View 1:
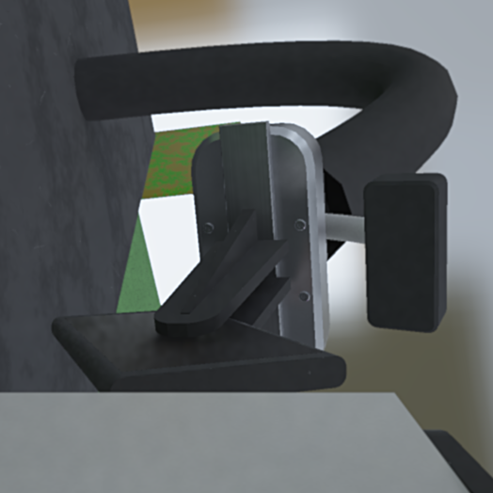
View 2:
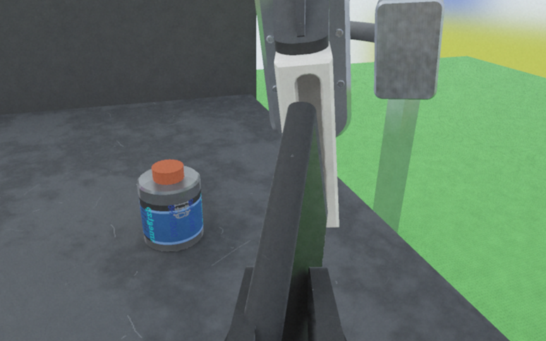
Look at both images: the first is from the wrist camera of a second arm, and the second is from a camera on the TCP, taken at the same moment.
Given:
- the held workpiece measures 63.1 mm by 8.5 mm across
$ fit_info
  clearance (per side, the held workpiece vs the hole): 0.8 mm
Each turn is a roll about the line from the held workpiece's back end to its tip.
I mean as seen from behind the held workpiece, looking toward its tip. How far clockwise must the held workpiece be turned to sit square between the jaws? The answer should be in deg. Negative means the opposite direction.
8

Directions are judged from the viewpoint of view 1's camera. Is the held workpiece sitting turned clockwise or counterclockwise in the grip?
clockwise

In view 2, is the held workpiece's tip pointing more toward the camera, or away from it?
away

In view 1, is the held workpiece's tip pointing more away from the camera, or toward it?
toward
